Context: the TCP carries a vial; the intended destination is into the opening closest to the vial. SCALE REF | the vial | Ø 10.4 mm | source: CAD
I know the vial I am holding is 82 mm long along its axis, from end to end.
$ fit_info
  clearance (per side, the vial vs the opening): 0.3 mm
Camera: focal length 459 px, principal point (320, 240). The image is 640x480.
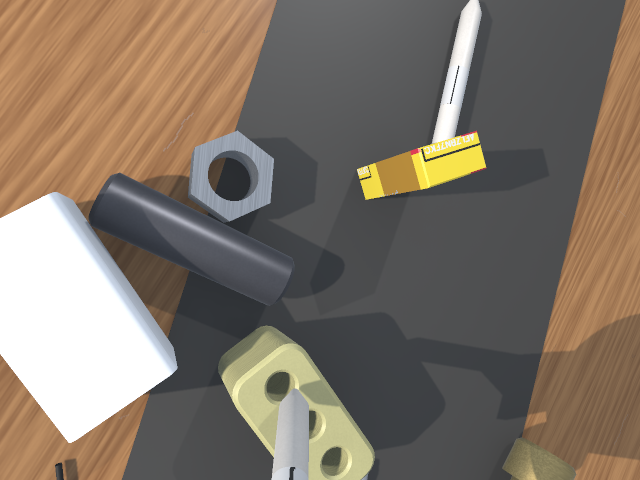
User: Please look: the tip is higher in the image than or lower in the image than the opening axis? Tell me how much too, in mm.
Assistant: Lower, 1 mm
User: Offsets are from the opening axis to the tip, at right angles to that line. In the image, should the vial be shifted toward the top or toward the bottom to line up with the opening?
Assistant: Toward the top
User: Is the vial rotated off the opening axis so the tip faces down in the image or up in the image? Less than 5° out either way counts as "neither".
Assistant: Up
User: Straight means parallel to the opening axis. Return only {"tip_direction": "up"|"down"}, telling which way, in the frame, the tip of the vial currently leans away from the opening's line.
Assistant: {"tip_direction": "up"}
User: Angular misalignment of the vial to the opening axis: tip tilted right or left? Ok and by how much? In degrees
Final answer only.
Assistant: Right, 18.1°
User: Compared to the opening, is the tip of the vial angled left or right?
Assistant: Right.
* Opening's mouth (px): (281, 387)
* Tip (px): (295, 391)
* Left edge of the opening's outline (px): (267, 389)
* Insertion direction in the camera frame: [-0.34, 0.00, 0.94]
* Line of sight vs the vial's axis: 35.8°
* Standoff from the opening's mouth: 3 mm
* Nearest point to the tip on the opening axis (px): (283, 389)
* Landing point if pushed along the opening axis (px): (292, 389)
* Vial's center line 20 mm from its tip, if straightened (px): (313, 410)
